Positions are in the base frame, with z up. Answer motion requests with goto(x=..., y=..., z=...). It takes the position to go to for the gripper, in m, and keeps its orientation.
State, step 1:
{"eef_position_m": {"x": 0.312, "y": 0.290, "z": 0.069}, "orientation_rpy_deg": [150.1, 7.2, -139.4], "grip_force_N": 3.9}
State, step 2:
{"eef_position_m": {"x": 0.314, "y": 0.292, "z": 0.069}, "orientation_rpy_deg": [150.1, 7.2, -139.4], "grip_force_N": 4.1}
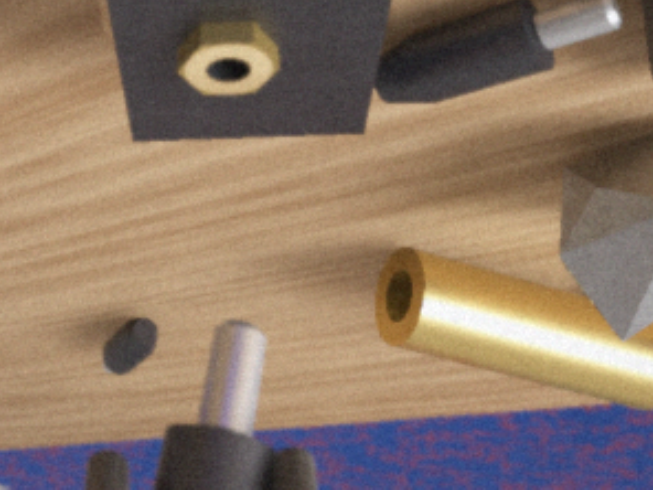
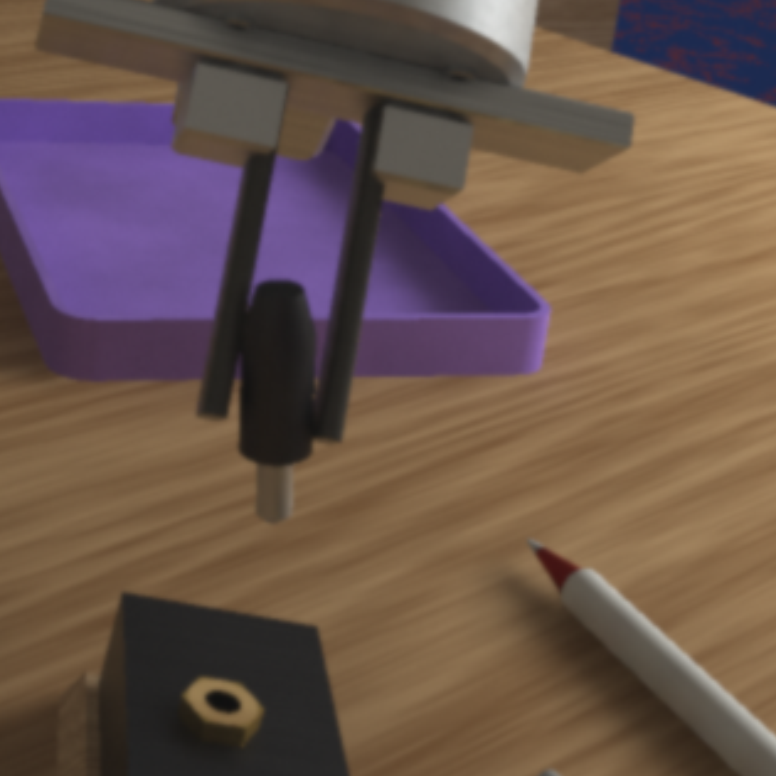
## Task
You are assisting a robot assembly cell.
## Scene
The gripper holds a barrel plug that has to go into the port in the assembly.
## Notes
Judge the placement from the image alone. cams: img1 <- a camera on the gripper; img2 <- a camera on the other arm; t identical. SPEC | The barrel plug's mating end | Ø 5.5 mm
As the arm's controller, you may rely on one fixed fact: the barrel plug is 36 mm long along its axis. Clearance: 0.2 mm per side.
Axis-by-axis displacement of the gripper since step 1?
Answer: {"x": 0.002, "y": 0.002, "z": 0.000}
